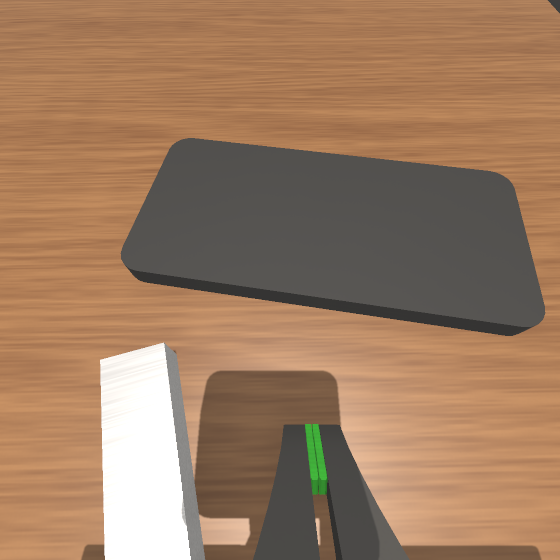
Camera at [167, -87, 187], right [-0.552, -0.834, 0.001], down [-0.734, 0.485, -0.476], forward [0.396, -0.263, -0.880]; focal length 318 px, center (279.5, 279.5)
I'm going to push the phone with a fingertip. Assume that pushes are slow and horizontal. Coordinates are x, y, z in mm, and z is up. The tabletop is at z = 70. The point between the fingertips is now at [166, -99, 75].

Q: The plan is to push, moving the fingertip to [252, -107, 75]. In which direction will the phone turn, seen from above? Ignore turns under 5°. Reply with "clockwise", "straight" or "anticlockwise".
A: clockwise

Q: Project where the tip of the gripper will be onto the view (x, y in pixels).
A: [208, 238]

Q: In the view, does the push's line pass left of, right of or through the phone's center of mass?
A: Left of it
